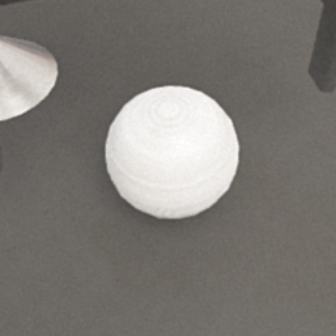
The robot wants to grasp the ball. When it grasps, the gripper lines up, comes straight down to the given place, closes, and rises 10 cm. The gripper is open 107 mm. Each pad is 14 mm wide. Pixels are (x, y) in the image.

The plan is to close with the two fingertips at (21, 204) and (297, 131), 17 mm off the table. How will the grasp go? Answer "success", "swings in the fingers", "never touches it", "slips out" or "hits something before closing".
success
